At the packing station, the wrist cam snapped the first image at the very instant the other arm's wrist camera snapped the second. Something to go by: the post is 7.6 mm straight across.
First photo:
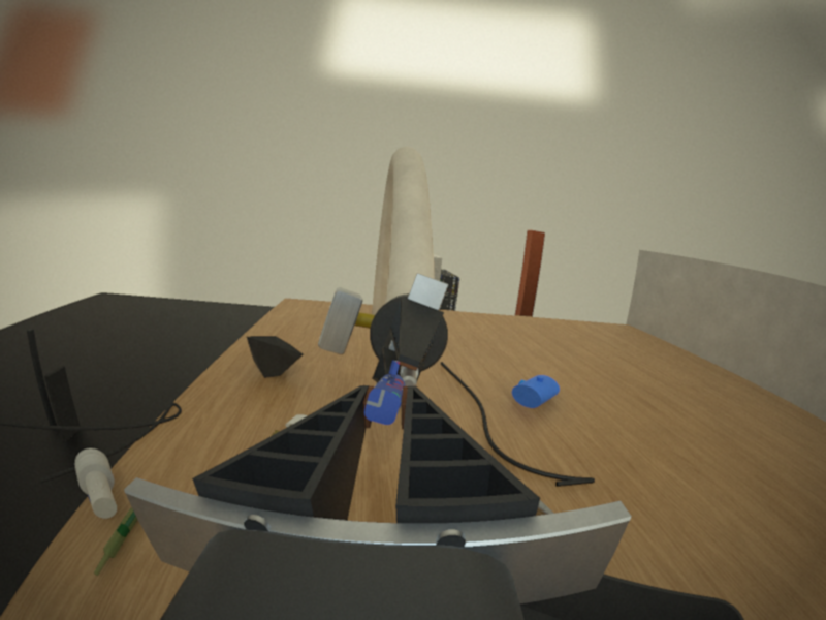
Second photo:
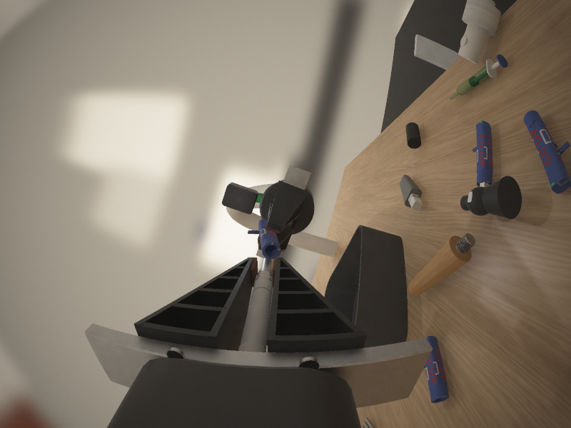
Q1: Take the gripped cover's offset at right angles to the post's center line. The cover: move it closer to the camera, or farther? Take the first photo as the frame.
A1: Closer

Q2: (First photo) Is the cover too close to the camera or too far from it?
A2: Too far

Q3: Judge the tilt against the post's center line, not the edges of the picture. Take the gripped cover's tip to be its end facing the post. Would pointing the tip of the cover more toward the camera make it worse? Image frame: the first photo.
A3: No

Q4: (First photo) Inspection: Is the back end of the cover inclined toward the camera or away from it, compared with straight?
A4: The back end is inclined 10° toward the camera.

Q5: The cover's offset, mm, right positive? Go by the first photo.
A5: -7.3 mm

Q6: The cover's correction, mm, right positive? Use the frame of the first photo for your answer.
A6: 7.3 mm
